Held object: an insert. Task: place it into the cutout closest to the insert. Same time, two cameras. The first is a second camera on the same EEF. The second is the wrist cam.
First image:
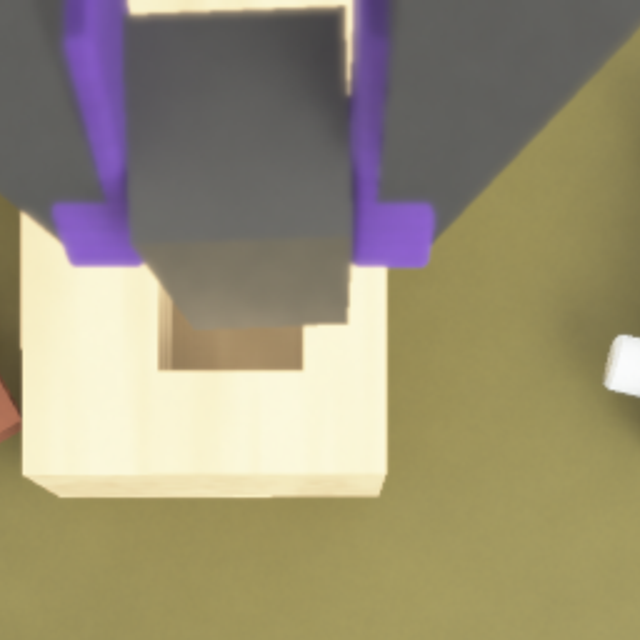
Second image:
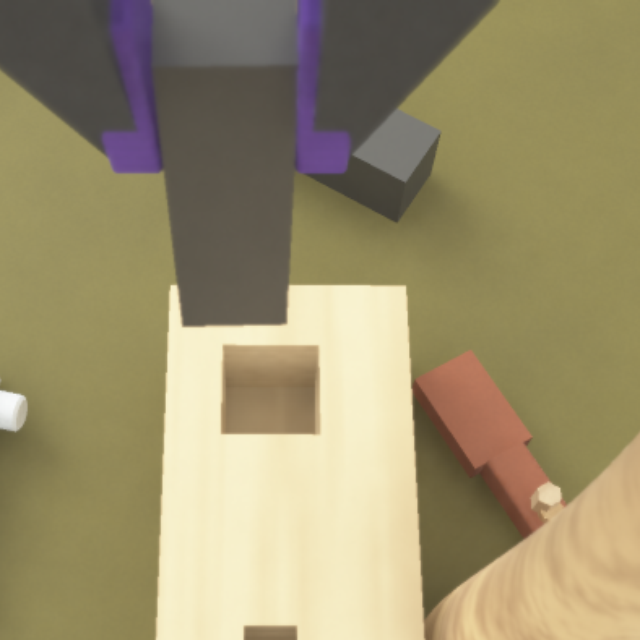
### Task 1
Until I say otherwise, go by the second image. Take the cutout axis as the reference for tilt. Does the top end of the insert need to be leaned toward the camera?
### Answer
Yes

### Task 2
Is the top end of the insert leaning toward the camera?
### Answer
No

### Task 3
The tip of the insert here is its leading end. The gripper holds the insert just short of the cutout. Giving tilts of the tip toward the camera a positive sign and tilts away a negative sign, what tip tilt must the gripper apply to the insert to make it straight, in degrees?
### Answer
-5°

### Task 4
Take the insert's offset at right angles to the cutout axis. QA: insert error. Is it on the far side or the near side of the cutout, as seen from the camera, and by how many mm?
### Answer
Far side, 2 mm

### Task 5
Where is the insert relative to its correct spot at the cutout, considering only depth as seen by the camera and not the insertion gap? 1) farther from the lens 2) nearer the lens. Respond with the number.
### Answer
1

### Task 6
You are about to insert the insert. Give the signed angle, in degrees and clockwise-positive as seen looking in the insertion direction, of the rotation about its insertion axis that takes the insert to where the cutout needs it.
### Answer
+2°

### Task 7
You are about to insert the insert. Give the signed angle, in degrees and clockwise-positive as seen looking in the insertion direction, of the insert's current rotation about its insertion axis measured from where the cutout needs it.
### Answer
-2°

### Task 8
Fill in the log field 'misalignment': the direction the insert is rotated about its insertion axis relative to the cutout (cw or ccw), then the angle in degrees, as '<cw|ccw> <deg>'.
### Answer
ccw 2

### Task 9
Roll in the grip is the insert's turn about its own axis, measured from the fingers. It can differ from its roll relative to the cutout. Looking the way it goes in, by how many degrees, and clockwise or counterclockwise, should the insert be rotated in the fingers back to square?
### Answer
It should be rotated 2° clockwise back to square.

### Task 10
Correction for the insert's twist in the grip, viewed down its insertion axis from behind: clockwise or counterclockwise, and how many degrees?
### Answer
Clockwise 2°

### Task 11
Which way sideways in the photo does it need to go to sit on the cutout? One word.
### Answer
right
